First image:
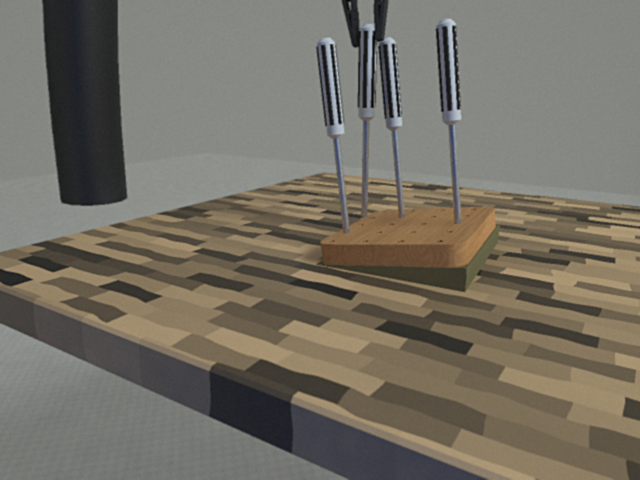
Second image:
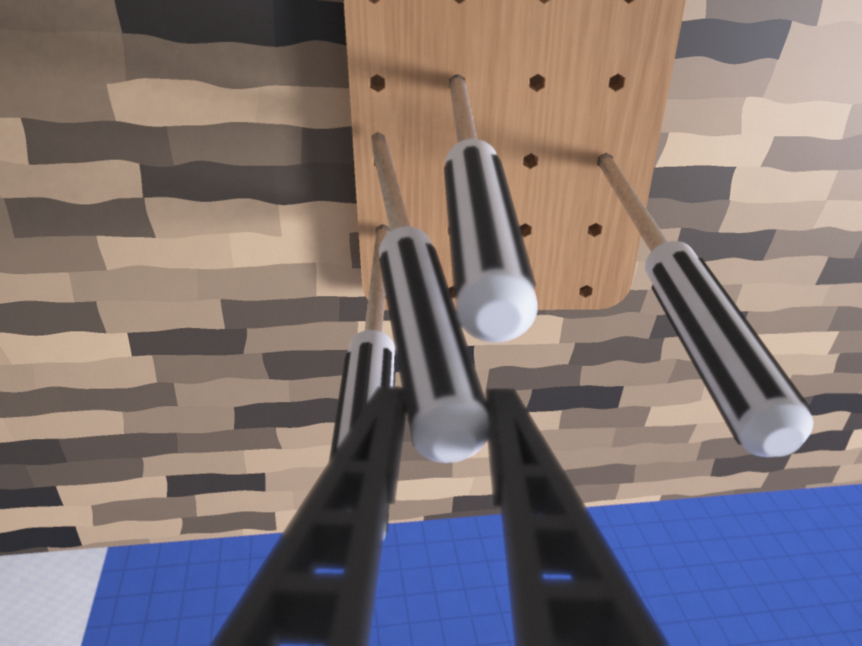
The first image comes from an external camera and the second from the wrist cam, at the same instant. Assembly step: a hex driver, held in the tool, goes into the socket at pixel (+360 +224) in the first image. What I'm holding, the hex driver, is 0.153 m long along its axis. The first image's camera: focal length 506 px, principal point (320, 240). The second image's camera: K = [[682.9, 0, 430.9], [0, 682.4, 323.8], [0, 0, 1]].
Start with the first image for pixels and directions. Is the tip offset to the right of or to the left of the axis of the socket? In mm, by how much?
3.9 mm right
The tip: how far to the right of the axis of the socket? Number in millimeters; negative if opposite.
3.9
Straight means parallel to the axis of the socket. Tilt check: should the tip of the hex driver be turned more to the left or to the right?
right
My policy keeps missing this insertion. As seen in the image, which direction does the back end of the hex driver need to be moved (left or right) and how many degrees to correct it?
Left, 7 degrees
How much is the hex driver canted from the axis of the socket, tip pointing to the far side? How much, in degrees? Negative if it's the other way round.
3
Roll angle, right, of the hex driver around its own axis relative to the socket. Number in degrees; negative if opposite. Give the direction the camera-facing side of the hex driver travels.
0
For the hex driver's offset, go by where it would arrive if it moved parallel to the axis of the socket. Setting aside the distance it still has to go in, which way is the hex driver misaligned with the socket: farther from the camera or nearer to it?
Farther
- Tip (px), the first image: (364, 216)
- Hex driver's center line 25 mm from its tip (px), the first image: (364, 187)
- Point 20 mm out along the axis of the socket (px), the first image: (358, 201)
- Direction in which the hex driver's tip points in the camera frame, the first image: [0.00, 0.96, 0.28]
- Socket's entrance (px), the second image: (380, 161)
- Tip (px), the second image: (377, 139)
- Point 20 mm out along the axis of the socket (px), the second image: (377, 183)
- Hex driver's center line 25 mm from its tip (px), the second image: (384, 164)
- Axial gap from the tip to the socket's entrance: 5.0 mm
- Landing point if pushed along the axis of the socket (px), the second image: (378, 134)
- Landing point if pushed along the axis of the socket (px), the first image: (364, 222)
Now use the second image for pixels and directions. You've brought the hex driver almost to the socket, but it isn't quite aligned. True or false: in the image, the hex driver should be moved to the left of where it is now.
False
